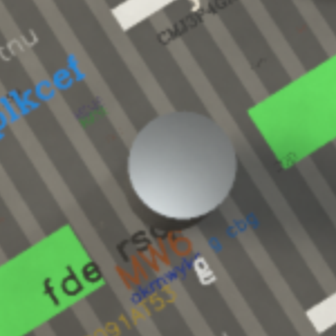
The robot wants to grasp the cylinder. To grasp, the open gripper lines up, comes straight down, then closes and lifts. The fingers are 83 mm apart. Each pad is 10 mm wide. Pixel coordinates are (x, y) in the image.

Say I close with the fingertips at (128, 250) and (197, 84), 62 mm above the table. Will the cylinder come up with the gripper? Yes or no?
Yes
